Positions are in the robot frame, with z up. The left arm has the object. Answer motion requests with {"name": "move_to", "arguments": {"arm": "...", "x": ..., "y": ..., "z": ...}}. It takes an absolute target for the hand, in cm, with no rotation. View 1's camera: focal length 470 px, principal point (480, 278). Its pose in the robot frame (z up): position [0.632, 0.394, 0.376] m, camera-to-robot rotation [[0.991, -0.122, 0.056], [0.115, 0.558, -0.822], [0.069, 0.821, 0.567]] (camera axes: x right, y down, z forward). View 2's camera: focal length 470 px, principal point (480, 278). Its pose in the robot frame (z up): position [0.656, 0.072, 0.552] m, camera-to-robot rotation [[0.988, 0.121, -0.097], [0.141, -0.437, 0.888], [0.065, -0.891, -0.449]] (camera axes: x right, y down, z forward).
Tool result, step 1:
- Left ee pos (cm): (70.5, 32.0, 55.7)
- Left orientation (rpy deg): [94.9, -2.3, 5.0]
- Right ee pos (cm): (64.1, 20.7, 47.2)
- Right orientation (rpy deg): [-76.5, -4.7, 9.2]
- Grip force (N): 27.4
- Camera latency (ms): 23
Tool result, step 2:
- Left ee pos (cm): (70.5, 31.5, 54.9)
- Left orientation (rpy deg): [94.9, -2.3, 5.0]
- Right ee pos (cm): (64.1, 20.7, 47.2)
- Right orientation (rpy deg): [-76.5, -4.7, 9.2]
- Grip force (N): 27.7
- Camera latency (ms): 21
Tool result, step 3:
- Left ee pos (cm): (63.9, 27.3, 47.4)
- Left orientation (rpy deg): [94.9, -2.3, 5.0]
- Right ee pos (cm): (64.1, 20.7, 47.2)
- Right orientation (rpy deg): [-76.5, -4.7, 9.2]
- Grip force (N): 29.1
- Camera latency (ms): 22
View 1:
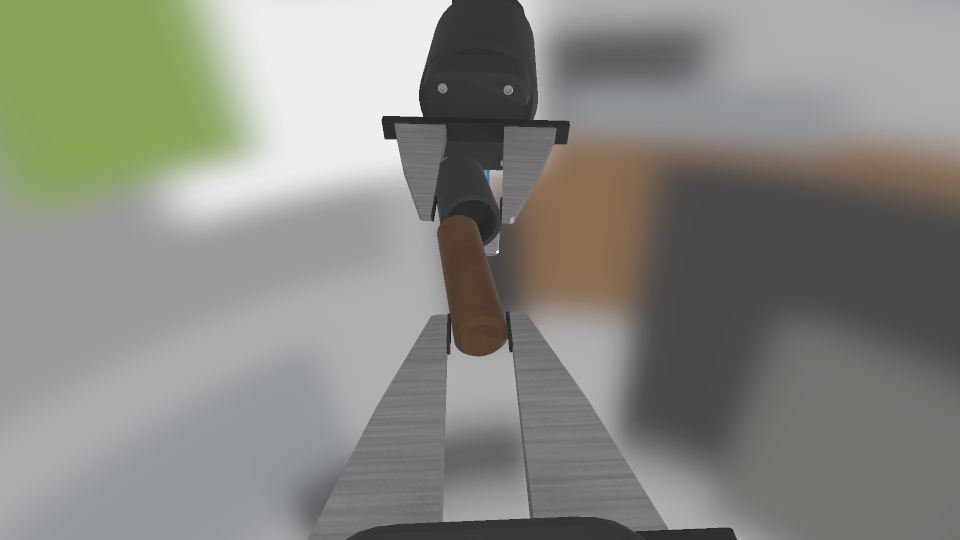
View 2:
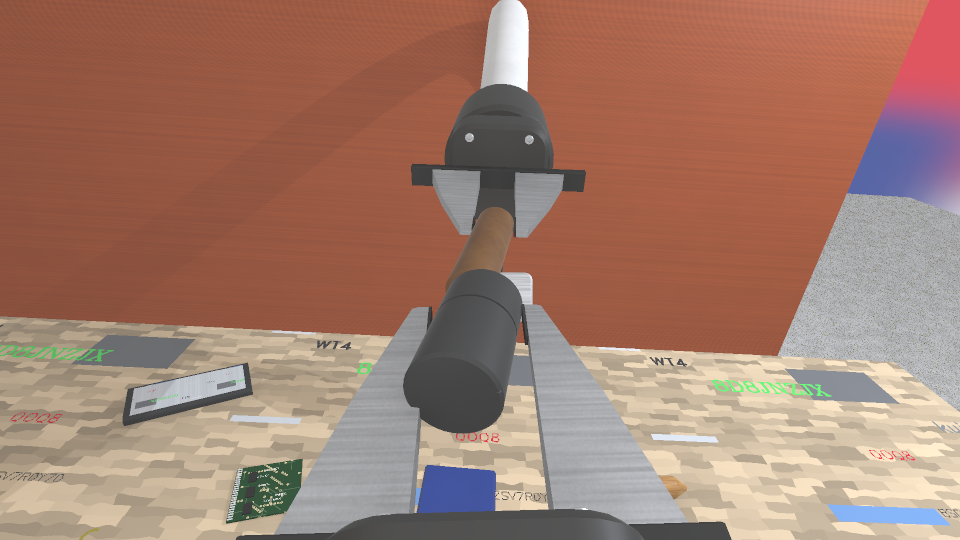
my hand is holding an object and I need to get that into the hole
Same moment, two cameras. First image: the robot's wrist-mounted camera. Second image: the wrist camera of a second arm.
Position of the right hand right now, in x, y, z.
(64.1, 20.7, 47.2)
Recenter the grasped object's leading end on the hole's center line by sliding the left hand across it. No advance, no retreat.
{"name": "move_to", "arguments": {"arm": "left", "x": 64.6, "y": 27.3, "z": 47.4}}
